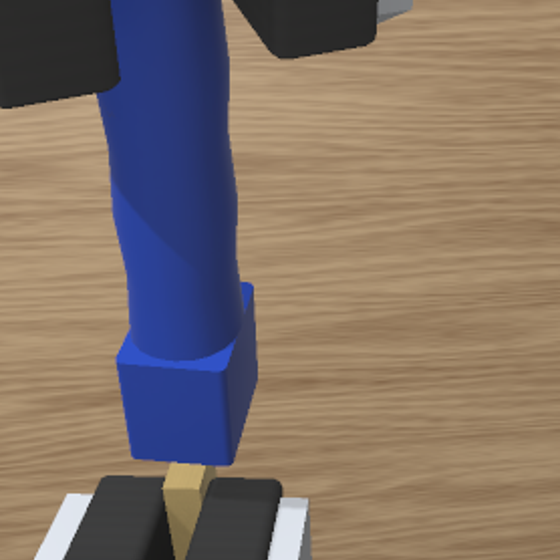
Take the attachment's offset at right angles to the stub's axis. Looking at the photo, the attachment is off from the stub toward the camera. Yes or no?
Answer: Yes
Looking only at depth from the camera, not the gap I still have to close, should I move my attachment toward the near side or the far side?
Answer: Toward the far side.
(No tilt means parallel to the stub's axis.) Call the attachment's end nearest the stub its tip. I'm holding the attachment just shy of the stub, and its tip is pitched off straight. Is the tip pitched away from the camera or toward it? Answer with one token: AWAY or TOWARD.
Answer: AWAY
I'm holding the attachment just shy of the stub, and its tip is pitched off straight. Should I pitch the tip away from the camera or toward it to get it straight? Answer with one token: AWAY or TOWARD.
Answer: TOWARD
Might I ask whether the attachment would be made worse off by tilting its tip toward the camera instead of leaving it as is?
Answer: No
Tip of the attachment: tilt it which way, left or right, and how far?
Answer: 1.7° to the right
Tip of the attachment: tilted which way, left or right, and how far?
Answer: 1.7° to the left
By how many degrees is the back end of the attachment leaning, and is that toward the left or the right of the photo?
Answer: 1.7°, toward the right.
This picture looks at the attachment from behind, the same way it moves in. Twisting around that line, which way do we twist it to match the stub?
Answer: Counterclockwise.
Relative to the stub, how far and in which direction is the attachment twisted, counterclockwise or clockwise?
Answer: It's twisted 2.4° clockwise.
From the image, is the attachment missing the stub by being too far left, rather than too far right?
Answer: No
